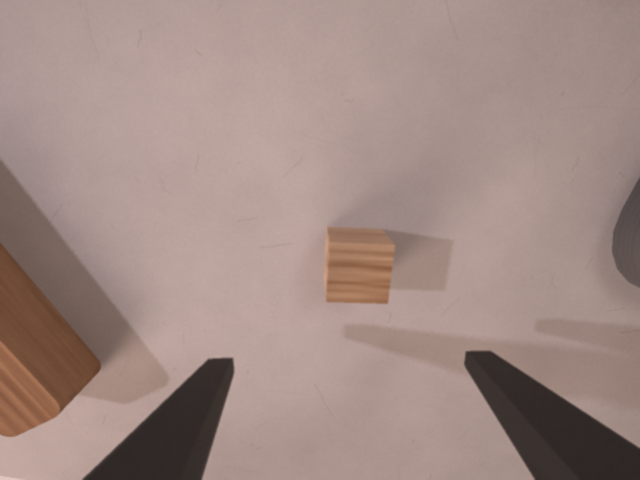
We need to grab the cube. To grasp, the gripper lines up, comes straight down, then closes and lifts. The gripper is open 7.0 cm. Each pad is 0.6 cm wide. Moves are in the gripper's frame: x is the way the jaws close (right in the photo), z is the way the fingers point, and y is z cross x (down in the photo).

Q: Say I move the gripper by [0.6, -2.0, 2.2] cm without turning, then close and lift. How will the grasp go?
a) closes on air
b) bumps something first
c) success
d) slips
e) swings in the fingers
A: c
